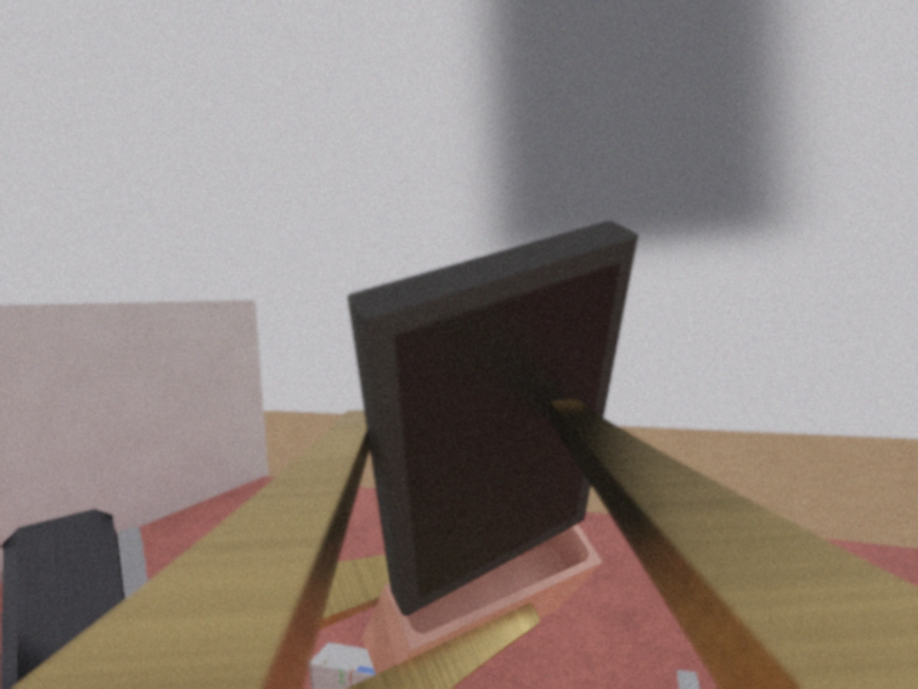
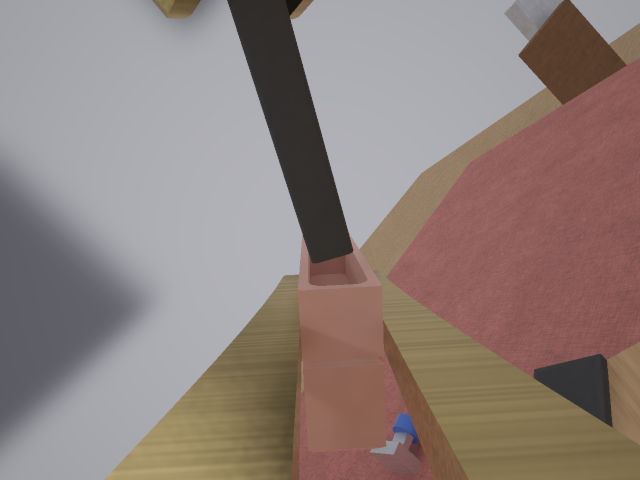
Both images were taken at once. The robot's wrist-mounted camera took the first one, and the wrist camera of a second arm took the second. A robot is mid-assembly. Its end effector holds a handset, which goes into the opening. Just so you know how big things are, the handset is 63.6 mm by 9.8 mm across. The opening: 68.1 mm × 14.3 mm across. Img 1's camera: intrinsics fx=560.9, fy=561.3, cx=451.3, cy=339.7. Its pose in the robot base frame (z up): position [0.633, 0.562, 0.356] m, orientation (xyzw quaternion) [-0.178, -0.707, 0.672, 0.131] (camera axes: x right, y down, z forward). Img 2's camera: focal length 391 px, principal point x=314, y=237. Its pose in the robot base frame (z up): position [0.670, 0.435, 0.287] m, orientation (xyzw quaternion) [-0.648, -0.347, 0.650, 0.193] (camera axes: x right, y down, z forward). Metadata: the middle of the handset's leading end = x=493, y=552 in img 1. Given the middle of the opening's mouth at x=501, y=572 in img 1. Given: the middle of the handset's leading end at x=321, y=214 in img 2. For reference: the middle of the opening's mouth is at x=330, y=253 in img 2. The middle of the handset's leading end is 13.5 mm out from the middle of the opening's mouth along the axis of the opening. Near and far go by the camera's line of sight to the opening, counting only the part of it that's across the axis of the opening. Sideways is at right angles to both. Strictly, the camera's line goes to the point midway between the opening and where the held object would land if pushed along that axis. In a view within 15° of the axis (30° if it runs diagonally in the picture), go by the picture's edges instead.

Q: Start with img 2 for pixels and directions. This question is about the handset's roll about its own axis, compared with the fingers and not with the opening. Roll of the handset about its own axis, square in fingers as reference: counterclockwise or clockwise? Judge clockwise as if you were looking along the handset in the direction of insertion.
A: counterclockwise
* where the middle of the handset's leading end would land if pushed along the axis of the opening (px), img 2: x=323, y=258
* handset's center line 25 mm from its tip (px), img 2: x=296, y=131
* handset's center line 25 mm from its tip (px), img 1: x=495, y=497
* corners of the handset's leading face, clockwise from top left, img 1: x=388, y=588, x=567, y=497, x=586, y=519, x=403, y=618
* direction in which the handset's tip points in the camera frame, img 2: [0.28, 0.89, 0.36]

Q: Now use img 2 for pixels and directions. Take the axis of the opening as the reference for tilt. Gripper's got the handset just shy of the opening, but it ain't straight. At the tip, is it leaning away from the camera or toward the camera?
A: Away

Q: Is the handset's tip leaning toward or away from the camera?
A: It's leaning away from the camera.

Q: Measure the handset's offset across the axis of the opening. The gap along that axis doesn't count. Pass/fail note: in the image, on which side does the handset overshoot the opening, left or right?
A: Left

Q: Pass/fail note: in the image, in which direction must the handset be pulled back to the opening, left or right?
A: Right

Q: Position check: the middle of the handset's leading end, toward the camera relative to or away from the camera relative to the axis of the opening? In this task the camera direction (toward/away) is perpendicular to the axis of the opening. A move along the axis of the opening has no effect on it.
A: toward

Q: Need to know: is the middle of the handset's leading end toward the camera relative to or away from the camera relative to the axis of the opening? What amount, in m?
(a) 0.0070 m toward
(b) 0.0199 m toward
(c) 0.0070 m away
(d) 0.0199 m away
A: a
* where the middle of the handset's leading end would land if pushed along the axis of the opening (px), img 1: x=479, y=572
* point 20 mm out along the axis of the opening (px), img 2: x=327, y=190

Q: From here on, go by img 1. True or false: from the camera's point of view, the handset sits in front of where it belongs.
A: True
